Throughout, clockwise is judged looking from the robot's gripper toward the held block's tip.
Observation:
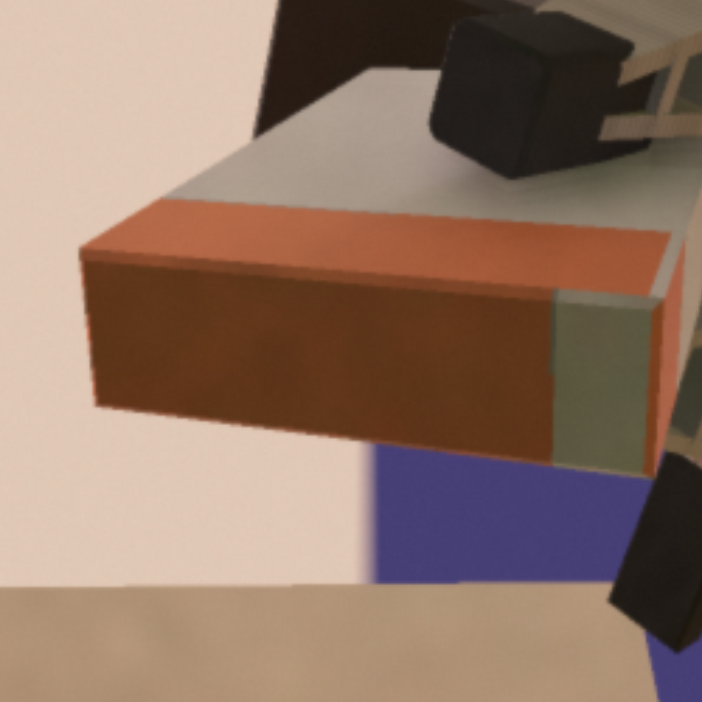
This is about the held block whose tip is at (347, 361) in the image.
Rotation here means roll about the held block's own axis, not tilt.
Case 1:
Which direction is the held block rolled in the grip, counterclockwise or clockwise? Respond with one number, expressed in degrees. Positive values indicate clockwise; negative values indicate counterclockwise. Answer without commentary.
15
